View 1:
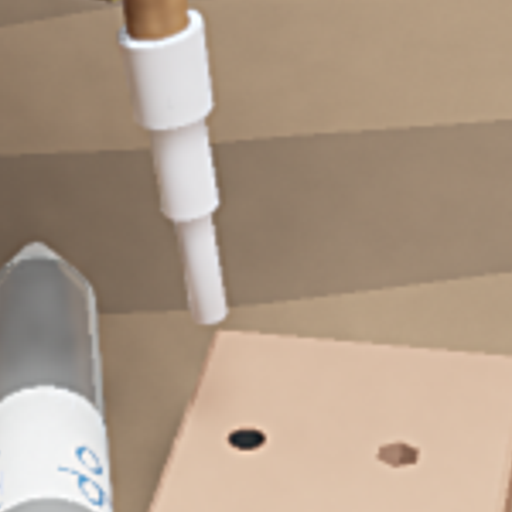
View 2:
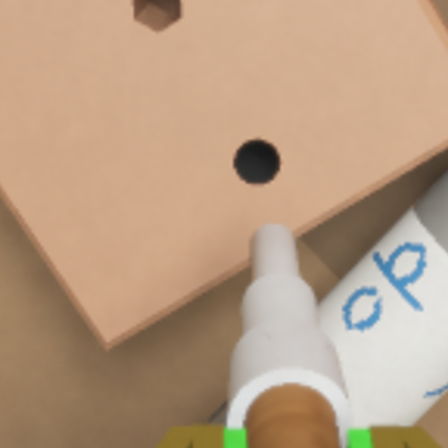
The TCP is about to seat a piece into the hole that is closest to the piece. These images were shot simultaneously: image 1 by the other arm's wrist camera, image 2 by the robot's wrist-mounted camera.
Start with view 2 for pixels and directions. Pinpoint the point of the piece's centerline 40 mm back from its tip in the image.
[291, 439]
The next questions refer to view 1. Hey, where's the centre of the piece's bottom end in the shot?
[209, 315]
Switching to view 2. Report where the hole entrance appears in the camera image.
[257, 162]
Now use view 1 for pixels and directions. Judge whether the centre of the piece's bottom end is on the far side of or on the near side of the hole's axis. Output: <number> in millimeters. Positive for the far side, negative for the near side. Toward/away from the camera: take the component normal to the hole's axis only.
1.3
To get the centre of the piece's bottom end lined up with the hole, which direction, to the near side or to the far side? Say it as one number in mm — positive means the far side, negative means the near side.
-1.3
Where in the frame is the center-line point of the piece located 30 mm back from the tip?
[170, 90]
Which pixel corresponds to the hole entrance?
[246, 439]
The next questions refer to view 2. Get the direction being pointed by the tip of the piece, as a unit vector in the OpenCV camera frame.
[0.00, -0.42, 0.91]
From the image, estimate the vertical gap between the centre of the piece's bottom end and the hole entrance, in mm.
17.9 mm
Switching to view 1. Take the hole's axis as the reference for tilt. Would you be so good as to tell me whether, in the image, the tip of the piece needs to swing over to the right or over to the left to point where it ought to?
It needs to swing 8.7° over to the left.
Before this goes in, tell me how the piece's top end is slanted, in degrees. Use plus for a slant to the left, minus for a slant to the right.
+8.7°
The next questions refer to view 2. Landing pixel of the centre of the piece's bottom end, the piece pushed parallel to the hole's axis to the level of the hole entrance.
[279, 202]
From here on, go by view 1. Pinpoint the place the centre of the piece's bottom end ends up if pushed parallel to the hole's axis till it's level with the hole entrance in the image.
[209, 434]
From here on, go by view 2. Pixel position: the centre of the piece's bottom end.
[272, 243]
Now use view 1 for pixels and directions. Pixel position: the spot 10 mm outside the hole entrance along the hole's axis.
[247, 374]
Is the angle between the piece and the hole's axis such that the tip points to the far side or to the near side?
Near side
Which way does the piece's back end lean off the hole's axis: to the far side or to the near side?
Far side
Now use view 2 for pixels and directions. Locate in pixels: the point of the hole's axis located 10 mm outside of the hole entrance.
[252, 182]
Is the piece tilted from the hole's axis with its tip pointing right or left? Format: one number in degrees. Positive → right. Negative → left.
-4.4
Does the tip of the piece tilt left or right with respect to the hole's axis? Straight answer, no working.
Left
